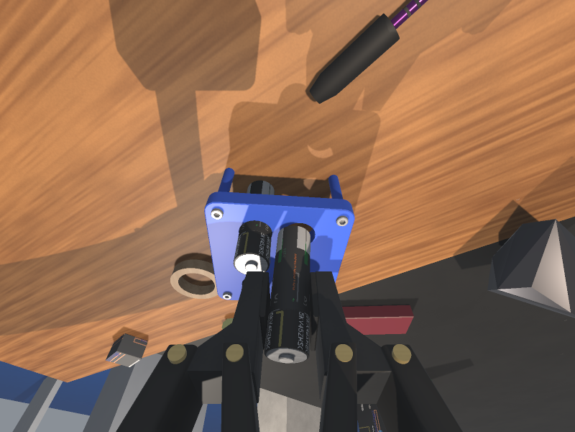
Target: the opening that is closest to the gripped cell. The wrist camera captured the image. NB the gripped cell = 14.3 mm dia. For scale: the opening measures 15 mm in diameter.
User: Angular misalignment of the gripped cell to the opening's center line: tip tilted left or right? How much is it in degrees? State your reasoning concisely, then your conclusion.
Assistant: Tip at (294, 236)
50 mm back along its center line: (286, 356)
If it were straight, that would be at (296, 351)
The difference has a component of 10.0 px left
At about 3.23 px/mm, that's 10.0 / 3.23 = 3.1 mm
Its rear end leans asin(3.1 / 50) = 4° that way, so its tip points right
Answer: Right, 4°
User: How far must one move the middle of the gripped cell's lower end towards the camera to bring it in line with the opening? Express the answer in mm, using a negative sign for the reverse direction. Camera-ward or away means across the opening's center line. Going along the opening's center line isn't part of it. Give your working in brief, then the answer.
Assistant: Tip at (294, 236), opening at (298, 235)
Gap along the axis ≈ 2.1 mm
Pushed straight in, it lands at (294, 232)
Its miss has a component of 2.8 px towards the camera
Scale that way ≈ 1.61 px/mm
Offset = 2.8 / 1.61 = 1.7 mm
Answer: -1.7
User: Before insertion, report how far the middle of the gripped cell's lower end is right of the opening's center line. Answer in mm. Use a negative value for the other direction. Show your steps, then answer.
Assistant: Tip at (294, 236), opening at (298, 235)
Gap along the axis ≈ 2.1 mm
Pushed straight in, it lands at (294, 232)
Its miss has a component of 4.5 px left
Scale that way ≈ 2.24 px/mm
Offset = 4.5 / 2.24 = 2.0 mm
Answer: -2.0
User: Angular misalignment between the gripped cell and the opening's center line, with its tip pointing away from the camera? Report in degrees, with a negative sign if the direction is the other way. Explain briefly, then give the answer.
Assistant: Tip at (294, 236)
50 mm back along its center line: (286, 356)
If it were straight, that would be at (296, 351)
The difference has a component of 5.2 px away from the camera
At about 1.41 px/mm, that's 5.2 / 1.41 = 3.7 mm
Its rear end leans asin(3.7 / 50) = 4° that way, so its tip points towards the camera
Answer: -4
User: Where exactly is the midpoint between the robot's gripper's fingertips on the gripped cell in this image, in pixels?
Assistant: (289, 290)
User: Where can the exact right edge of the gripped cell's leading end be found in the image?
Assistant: (310, 236)
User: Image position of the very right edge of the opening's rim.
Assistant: (315, 234)
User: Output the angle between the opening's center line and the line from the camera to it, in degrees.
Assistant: 45°
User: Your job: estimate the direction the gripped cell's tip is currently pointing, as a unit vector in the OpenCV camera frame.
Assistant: [0.06, -0.72, 0.70]
